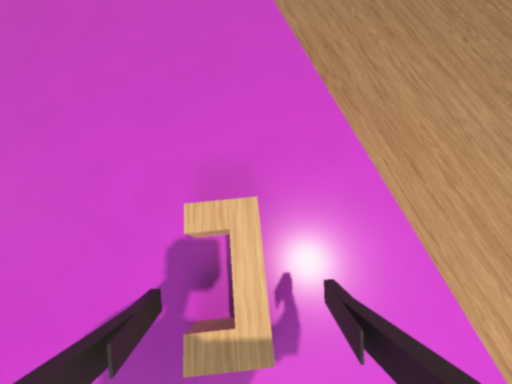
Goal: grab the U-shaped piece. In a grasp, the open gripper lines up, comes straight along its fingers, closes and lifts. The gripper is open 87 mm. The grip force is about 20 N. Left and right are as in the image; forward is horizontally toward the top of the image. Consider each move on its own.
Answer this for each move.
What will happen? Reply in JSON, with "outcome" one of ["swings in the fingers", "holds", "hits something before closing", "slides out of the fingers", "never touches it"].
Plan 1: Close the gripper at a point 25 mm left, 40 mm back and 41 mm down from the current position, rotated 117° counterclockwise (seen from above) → {"outcome": "holds"}
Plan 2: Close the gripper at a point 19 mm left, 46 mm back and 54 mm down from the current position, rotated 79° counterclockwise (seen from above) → {"outcome": "hits something before closing"}
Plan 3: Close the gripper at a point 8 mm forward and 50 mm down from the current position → {"outcome": "holds"}
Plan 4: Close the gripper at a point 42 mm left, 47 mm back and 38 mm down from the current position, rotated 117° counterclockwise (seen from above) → {"outcome": "slides out of the fingers"}
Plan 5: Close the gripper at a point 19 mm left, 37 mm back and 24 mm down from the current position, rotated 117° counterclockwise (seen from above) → {"outcome": "never touches it"}
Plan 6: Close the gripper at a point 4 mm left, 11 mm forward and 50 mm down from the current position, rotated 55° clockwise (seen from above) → {"outcome": "hits something before closing"}
